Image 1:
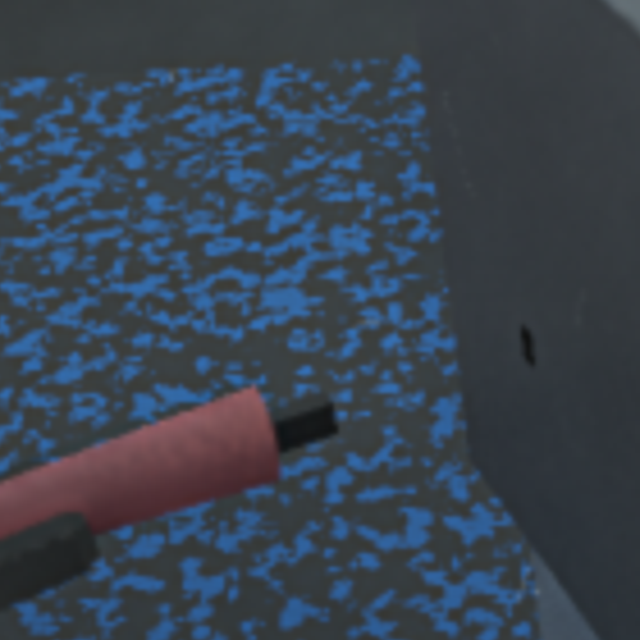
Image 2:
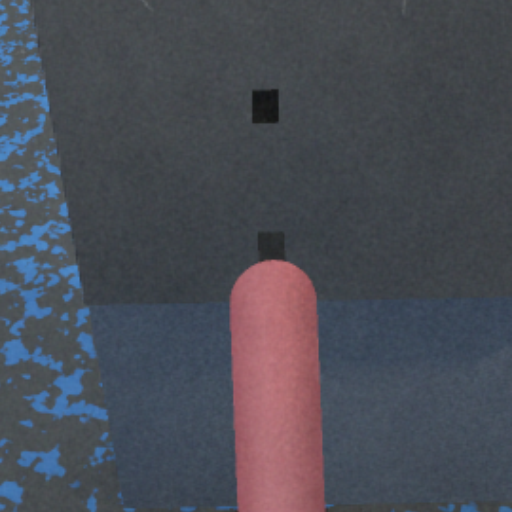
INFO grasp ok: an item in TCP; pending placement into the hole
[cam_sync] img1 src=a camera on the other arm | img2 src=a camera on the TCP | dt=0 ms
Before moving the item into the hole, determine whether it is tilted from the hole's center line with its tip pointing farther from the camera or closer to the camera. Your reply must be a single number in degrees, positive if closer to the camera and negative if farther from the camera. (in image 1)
0
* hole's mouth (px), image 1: [527, 346]
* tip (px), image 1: [332, 412]
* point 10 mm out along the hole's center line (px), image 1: [450, 372]
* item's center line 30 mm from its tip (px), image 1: [77, 498]
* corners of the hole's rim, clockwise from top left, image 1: [520, 321], [531, 335], [535, 370], [523, 356]
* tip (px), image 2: [271, 247]
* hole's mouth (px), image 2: [265, 106]
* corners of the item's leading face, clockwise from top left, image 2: [258, 231], [283, 230], [283, 262], [258, 262]
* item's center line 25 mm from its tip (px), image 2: [279, 456]
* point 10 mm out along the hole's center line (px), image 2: [267, 157]
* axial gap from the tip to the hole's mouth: 24.9 mm
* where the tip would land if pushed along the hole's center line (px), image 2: [265, 106]
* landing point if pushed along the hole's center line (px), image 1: [527, 346]
